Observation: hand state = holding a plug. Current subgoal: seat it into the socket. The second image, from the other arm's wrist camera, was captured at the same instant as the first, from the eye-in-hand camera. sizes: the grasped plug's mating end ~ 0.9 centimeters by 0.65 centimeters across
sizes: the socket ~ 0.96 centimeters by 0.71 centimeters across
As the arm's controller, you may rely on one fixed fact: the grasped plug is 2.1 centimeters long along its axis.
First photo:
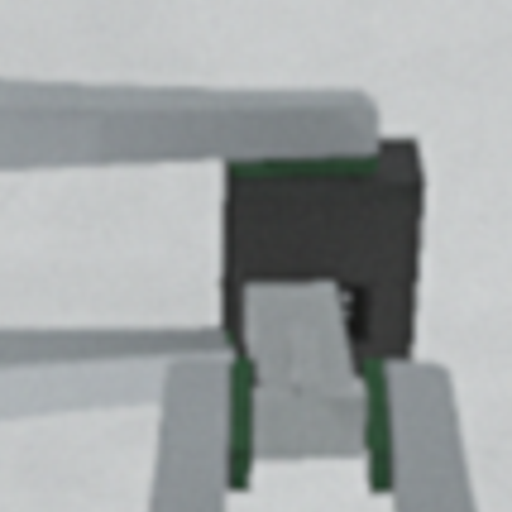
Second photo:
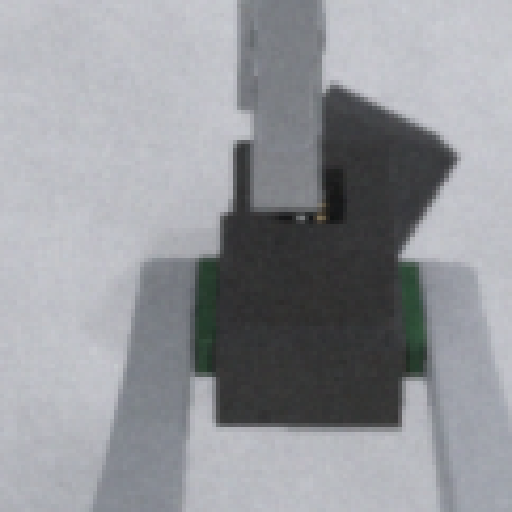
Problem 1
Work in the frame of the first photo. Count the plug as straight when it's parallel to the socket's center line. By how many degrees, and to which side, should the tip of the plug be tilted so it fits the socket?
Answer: 3° to the right

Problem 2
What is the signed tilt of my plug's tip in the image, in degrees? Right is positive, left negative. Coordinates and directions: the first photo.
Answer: -3°

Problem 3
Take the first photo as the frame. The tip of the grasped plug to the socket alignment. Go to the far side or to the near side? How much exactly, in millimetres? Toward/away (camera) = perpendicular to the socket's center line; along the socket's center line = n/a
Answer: Far side, 3 mm

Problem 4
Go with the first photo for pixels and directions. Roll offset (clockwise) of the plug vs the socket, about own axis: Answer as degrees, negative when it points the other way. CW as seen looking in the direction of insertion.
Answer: -2

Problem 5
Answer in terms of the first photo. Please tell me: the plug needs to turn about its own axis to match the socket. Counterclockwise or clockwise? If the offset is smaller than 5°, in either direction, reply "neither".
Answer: neither

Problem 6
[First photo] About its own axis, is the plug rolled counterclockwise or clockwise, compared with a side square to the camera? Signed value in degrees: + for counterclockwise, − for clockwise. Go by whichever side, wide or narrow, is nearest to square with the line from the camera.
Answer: -9

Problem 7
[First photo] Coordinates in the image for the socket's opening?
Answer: [327, 313]

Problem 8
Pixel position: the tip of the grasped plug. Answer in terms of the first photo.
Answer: [290, 309]

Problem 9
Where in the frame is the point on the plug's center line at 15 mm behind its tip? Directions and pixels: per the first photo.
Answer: [303, 392]

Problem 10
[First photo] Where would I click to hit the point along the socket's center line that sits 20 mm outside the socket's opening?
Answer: [338, 424]

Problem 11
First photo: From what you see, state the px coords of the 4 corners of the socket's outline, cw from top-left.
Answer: [283, 283], [374, 285], [370, 342], [280, 340]

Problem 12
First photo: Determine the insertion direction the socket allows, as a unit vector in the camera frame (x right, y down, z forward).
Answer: [0.00, -0.41, 0.91]

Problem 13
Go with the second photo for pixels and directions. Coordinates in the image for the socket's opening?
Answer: [311, 194]

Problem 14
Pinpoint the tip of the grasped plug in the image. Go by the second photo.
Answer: [284, 186]

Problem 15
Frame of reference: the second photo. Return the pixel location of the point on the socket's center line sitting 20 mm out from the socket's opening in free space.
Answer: [316, 31]

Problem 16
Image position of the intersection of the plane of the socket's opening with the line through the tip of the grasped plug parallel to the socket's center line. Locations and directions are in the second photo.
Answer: [283, 218]

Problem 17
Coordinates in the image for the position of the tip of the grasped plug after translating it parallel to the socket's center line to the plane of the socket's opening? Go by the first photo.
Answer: [288, 288]
